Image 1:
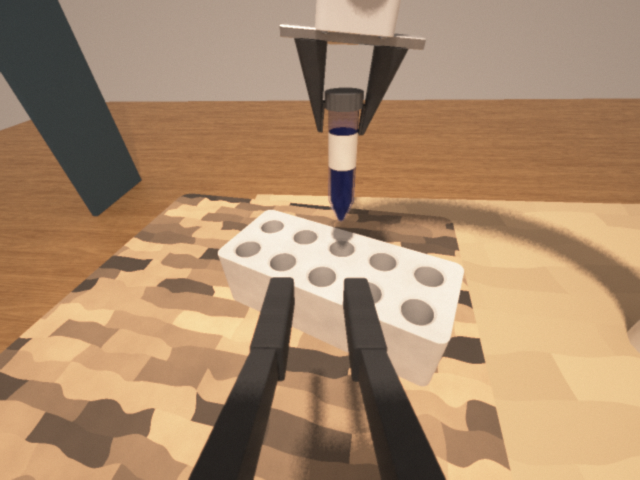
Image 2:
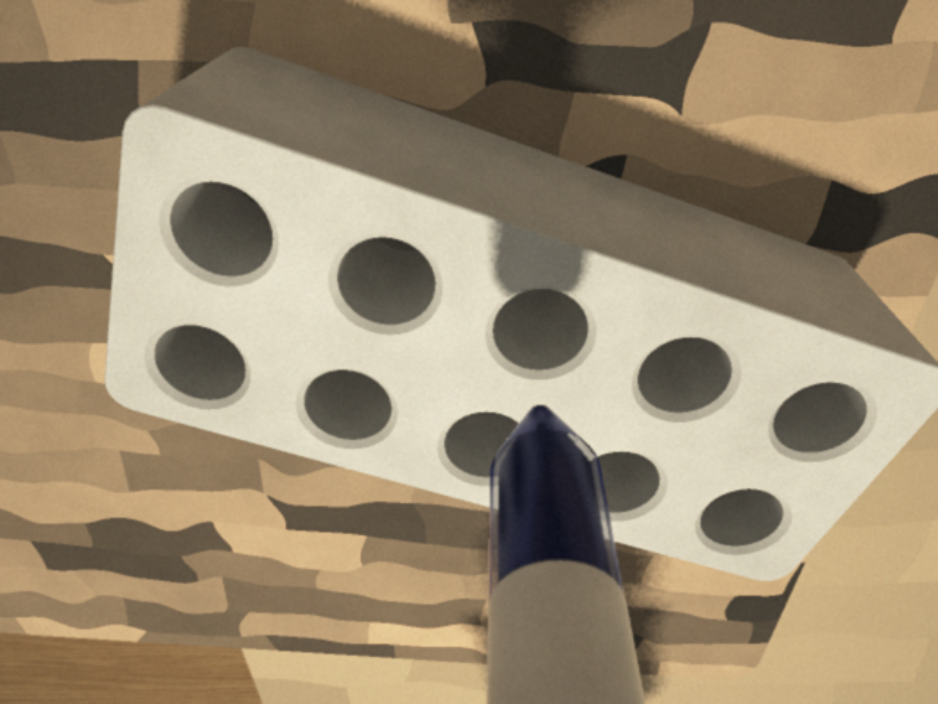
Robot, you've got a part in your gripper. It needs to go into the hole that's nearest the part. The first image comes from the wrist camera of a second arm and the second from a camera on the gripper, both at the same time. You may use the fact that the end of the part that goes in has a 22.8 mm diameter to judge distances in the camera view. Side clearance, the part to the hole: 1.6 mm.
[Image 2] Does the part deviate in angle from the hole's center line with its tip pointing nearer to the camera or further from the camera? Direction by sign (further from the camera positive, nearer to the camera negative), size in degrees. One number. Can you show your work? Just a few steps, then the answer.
Tip at [540, 414]
50 mm back along its center line: [554, 587]
If it were straight, that would be at [553, 594]
The difference has a component of 6.3 px nearer to the camera
At about 3.81 px/mm, that's 6.3 / 3.81 = 1.7 mm
Its tail end leans asin(1.7 / 50) = 2° that way, so its tip points further from the camera
So: +2

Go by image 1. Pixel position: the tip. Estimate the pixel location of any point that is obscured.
[340, 219]

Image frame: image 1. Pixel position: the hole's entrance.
[341, 247]

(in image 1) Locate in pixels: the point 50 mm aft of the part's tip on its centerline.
[342, 170]

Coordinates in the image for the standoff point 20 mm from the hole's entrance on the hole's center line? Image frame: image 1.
[342, 231]

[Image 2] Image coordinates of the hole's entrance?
[540, 334]

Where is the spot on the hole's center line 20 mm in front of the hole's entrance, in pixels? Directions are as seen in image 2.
[544, 377]

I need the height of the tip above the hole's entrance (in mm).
34.5 mm

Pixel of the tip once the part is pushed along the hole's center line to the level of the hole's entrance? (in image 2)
[534, 335]

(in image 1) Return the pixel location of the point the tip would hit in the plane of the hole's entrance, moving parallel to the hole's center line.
[340, 247]

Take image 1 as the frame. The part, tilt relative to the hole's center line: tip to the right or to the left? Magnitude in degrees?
0°
